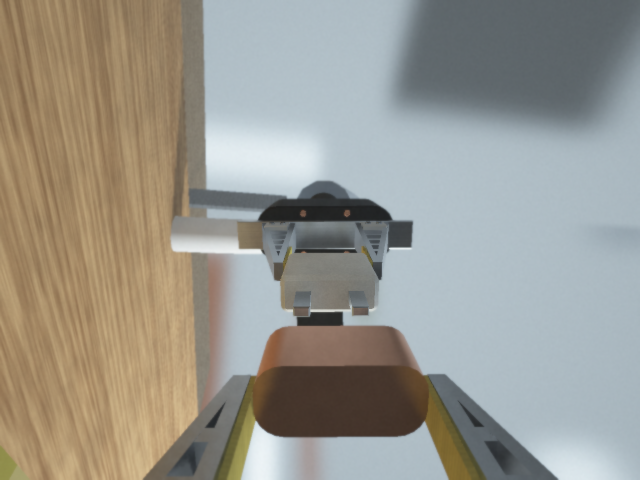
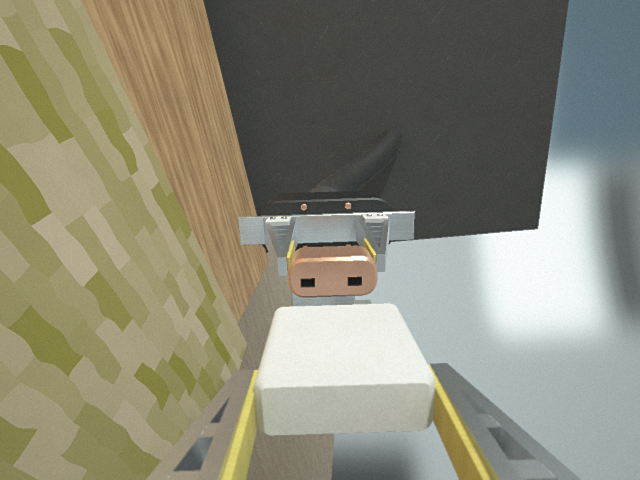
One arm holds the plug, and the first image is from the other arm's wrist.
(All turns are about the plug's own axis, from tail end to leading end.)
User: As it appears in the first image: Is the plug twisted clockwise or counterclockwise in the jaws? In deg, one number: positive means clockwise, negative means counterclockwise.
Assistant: 0
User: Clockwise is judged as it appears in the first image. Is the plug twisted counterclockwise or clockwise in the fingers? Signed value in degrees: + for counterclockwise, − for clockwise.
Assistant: 0
